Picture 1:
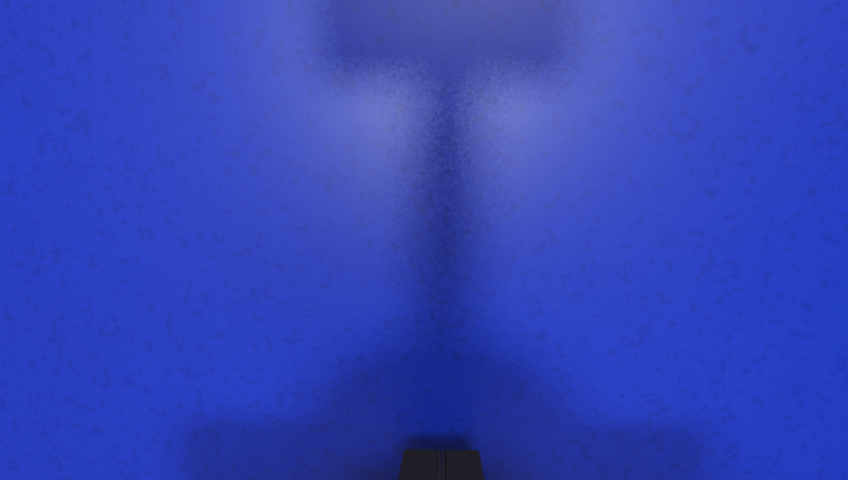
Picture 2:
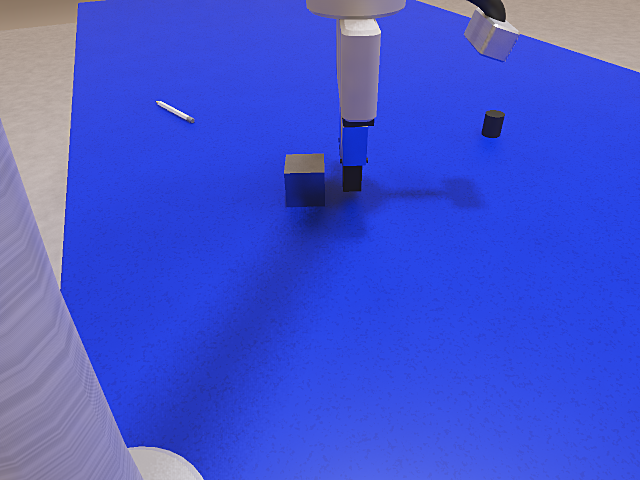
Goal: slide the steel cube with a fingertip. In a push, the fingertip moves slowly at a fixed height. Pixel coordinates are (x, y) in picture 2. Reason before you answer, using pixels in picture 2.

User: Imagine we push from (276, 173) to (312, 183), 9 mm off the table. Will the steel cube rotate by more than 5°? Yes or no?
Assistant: Center of mass: (305, 180)
Looking along the push, its line passes 12 mm left of the center of mass.
Pushing on the left turns it clockwise.
Answer: Yes
